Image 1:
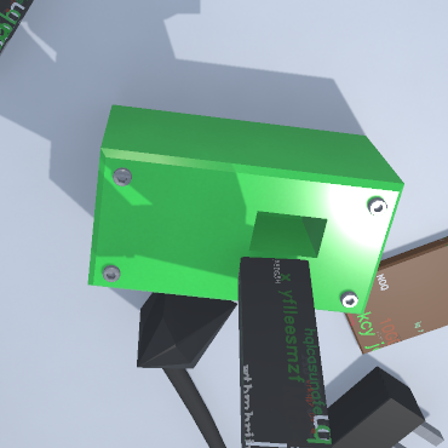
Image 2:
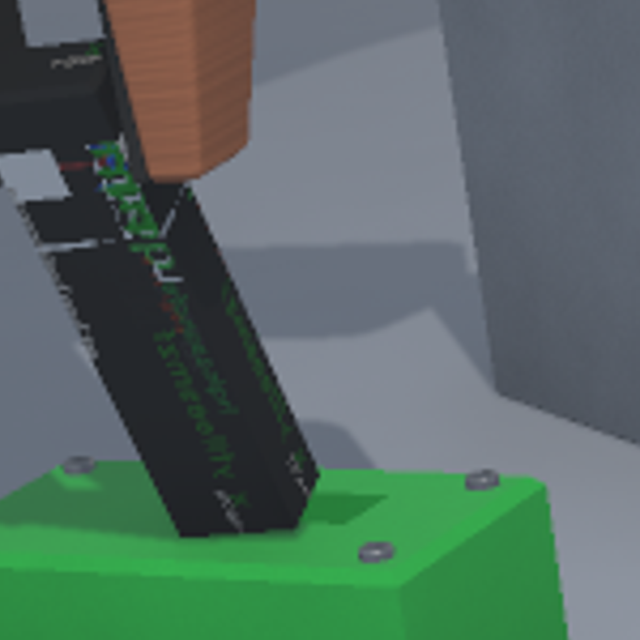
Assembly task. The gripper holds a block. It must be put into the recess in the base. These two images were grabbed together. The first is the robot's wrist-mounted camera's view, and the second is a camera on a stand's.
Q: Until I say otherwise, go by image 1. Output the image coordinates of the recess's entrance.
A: (287, 234)
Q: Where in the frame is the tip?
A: (272, 267)
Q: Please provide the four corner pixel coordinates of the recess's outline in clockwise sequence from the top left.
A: (257, 210), (327, 218), (317, 258), (248, 250)
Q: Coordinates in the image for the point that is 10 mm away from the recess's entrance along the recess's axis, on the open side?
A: (296, 260)
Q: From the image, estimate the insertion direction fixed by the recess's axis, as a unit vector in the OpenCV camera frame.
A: [0.00, -0.38, 0.92]
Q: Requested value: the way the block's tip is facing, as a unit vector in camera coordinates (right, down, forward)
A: [0.06, -0.69, 0.72]
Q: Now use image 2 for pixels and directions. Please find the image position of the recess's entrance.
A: (308, 507)
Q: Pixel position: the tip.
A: (252, 511)
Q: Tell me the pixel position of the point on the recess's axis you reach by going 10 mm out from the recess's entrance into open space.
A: (293, 423)
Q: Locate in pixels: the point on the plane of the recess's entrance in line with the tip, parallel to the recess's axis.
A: (256, 528)
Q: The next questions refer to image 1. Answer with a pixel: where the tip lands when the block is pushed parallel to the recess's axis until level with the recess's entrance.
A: (270, 262)
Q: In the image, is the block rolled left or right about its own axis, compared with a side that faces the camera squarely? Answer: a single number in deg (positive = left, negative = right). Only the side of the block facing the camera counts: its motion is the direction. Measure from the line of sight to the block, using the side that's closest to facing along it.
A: -8
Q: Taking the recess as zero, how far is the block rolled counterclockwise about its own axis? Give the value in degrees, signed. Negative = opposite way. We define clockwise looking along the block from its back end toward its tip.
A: 7
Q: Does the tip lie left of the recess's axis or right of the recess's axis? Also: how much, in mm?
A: left, 5.7 mm
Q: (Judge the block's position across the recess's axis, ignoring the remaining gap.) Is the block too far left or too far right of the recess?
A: left
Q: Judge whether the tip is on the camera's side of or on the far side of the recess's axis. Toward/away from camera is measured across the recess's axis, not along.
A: far side
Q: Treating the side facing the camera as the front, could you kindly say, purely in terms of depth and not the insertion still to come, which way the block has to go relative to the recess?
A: Toward the front
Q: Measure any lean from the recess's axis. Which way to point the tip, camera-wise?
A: Away from the camera.
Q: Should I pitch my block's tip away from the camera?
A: Yes.
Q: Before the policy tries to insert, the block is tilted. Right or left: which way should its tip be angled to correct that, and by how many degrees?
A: Left, 10 degrees
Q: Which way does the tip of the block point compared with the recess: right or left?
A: Right
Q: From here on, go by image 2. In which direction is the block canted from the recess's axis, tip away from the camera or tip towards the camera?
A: away
